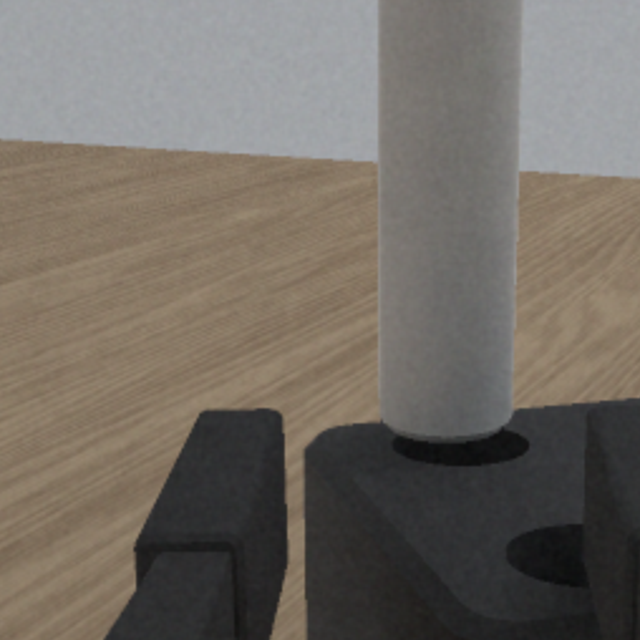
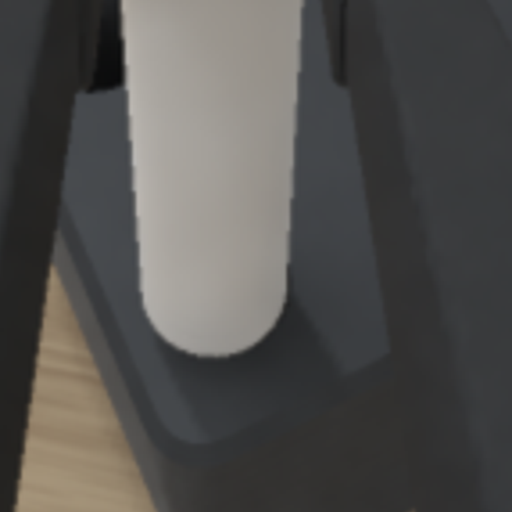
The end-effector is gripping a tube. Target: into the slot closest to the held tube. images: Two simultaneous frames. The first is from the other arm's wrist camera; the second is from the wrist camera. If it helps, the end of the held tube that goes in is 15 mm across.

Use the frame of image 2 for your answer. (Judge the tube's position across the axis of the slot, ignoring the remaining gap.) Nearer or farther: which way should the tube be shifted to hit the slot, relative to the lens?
Farther
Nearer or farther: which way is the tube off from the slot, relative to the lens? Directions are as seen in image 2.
Nearer
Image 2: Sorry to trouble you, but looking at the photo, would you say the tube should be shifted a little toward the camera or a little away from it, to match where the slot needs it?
away
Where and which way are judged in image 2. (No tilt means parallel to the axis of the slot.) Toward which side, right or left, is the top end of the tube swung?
right
